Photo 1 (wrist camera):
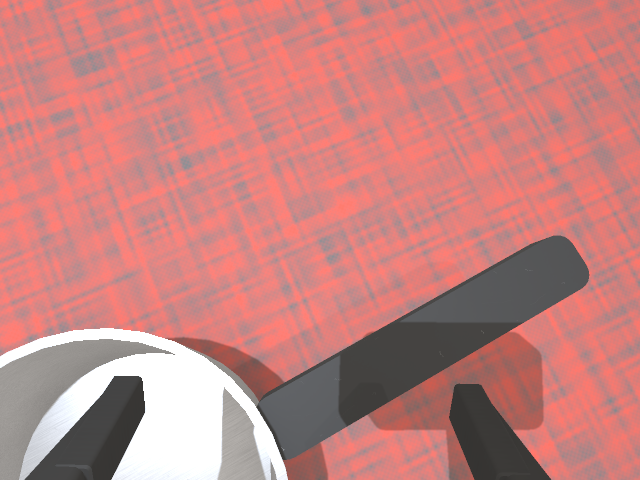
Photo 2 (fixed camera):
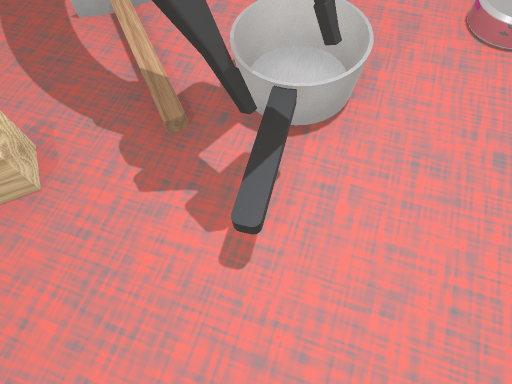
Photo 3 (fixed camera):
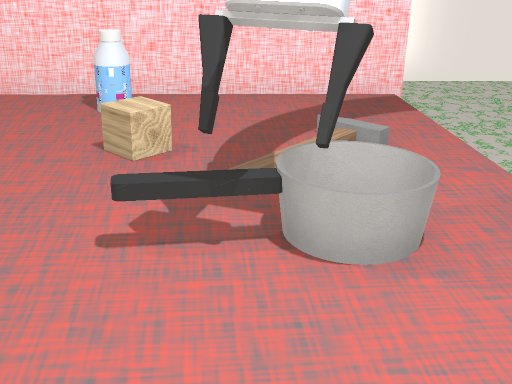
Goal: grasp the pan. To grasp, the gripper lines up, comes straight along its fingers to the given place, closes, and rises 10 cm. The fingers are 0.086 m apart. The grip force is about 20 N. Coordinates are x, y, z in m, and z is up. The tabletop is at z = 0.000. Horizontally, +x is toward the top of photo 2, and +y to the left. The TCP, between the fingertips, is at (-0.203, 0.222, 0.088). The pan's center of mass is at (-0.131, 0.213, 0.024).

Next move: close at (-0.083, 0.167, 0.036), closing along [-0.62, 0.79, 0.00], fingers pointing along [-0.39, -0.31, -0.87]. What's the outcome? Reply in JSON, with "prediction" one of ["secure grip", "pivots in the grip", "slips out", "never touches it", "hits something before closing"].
{"prediction": "pivots in the grip"}
